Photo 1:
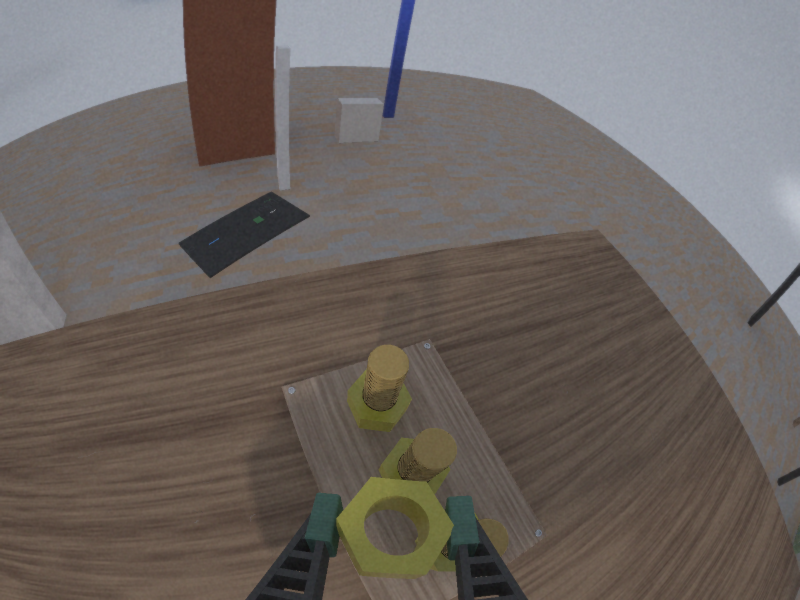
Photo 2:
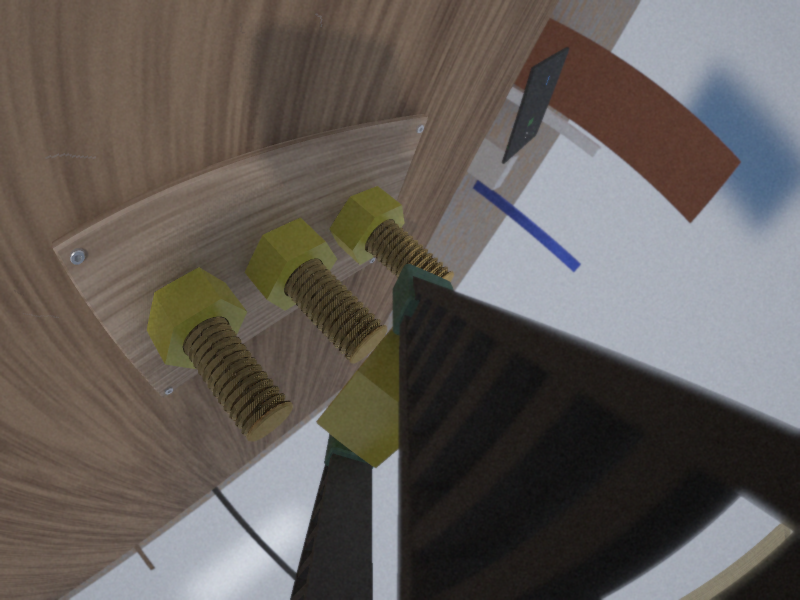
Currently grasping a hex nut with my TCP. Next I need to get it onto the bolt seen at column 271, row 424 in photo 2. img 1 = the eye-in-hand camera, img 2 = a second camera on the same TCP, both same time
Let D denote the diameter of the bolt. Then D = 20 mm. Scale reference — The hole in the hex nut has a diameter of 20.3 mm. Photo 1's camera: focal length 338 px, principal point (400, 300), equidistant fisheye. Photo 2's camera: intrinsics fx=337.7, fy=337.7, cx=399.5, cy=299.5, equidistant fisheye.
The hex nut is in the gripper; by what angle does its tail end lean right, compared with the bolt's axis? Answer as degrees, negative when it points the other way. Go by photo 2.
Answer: 8
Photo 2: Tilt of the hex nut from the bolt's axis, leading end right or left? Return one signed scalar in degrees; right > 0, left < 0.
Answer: -8
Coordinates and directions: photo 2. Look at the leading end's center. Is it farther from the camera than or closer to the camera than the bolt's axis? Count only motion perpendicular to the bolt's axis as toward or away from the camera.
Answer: Closer
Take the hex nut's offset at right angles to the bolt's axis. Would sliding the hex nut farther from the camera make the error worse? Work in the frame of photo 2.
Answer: No
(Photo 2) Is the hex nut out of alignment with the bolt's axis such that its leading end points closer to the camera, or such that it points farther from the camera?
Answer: Closer
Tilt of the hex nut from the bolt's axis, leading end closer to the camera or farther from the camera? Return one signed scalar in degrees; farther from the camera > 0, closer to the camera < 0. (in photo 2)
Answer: -8
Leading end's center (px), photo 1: (389, 535)
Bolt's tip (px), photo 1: (487, 540)
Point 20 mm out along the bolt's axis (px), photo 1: (509, 539)
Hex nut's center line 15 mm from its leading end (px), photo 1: (396, 526)
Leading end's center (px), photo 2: (362, 365)
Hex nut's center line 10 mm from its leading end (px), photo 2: (394, 390)
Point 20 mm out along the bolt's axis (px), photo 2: (313, 471)
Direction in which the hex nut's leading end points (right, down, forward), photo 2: [-0.78, -0.62, 0.05]
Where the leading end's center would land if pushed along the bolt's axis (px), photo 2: (333, 335)
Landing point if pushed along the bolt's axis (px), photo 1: (385, 535)
